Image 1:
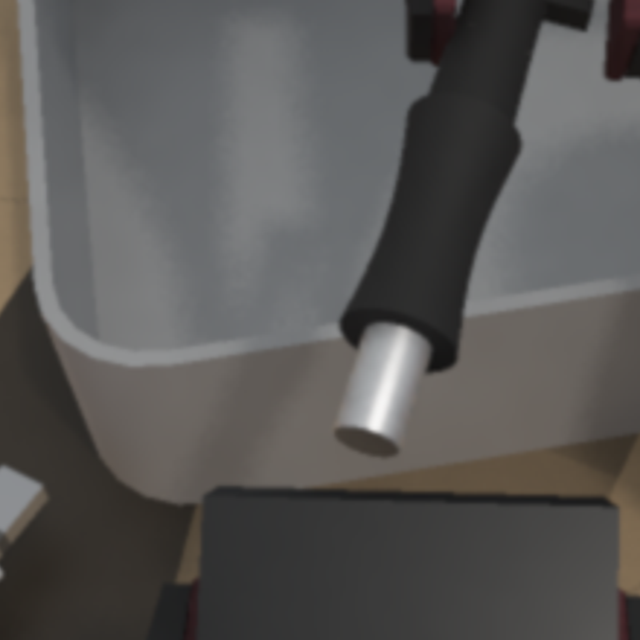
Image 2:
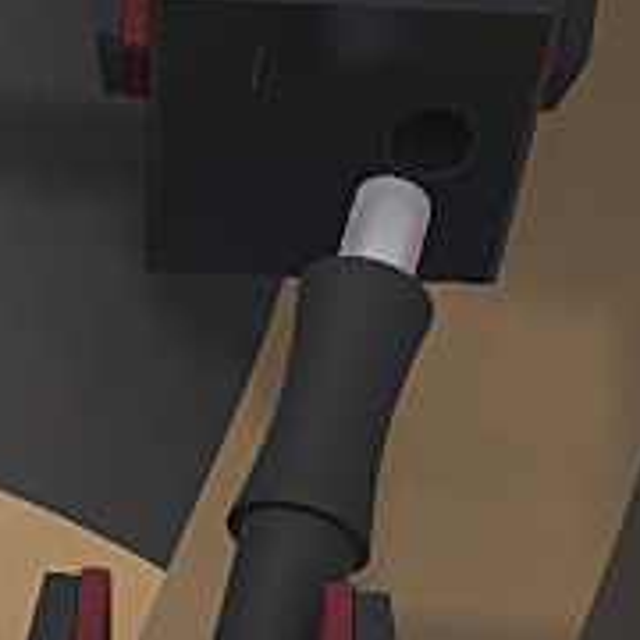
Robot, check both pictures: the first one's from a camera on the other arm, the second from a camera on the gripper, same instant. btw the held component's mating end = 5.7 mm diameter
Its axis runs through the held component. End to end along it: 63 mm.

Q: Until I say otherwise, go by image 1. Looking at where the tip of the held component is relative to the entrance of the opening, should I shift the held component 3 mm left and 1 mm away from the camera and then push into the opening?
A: No. Swing the held component's tail end 15 degrees left and 8 degrees towards the camera, pivoting on its tip. Then make that move, and push it straight in.
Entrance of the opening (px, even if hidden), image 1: (323, 521)
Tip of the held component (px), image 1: (366, 442)
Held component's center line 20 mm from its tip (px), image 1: (433, 228)
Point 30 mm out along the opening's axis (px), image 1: (335, 163)
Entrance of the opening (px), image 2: (431, 145)
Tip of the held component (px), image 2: (394, 201)
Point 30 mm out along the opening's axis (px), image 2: (455, 456)
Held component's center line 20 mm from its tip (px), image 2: (330, 425)
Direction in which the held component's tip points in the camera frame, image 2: [0.25, -0.90, 0.36]
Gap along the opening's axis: 7 mm
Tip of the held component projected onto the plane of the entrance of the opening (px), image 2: (390, 139)
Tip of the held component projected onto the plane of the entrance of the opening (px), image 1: (363, 521)
